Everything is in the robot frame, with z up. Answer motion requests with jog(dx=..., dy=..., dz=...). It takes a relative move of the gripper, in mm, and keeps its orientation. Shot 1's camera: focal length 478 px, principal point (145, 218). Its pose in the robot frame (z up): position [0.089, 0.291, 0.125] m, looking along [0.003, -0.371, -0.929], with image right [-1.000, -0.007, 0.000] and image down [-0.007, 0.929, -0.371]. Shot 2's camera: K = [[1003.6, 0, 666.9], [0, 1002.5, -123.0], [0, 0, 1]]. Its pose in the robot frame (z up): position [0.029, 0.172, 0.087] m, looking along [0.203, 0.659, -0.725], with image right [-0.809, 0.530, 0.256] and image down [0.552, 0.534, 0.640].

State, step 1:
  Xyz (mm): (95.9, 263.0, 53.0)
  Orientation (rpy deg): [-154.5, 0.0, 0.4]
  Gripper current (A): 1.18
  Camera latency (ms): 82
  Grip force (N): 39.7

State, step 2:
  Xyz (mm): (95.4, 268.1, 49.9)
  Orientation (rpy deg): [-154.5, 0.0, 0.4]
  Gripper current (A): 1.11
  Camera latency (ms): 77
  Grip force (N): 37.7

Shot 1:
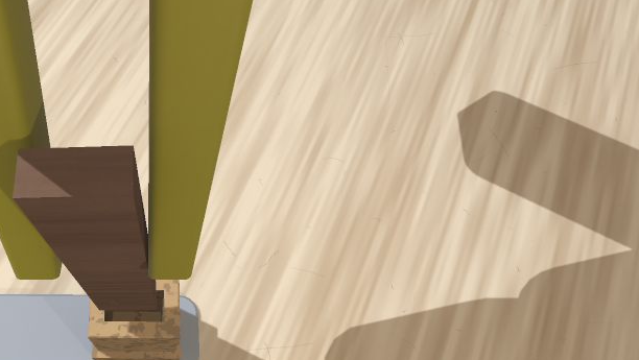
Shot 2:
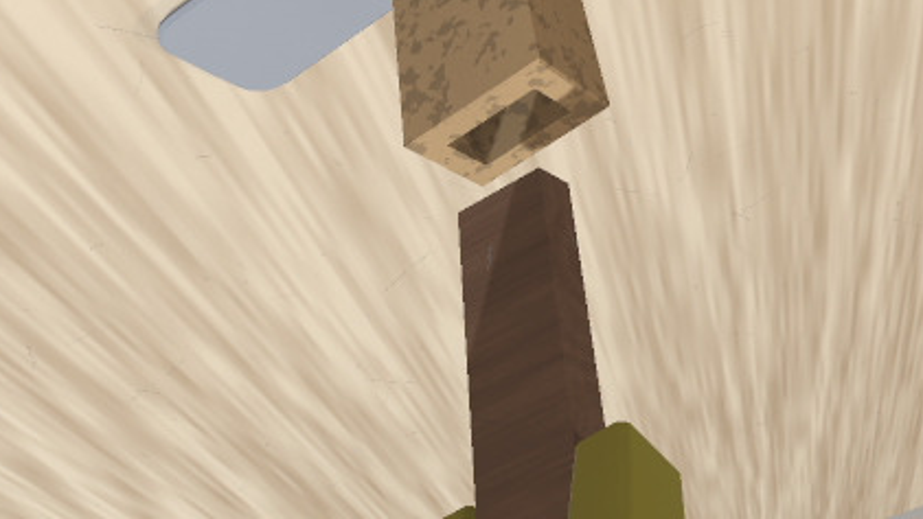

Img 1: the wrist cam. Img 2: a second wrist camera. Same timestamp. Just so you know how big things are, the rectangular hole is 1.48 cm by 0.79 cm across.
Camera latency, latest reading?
77 ms

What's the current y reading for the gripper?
268.1 mm

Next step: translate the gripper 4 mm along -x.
jog(dx=-4.0, dy=0.0, dz=0.0)
